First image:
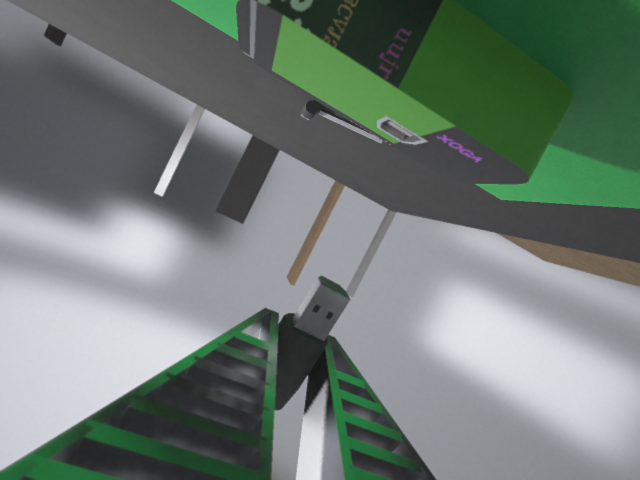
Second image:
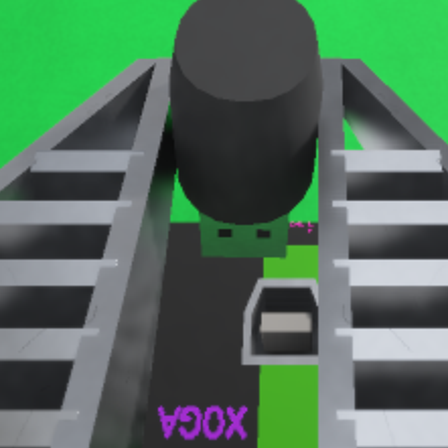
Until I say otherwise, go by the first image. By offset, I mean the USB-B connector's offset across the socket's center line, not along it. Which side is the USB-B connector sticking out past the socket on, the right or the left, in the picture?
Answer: right

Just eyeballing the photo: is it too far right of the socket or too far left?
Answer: It's too far right.

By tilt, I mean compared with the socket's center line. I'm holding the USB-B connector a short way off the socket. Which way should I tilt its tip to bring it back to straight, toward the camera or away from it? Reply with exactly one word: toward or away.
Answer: away

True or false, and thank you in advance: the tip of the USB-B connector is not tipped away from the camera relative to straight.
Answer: True

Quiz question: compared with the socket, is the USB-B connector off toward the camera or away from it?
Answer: Away from it

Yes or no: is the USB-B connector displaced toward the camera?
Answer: No

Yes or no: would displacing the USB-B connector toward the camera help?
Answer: Yes

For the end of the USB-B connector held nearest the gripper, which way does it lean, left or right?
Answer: left
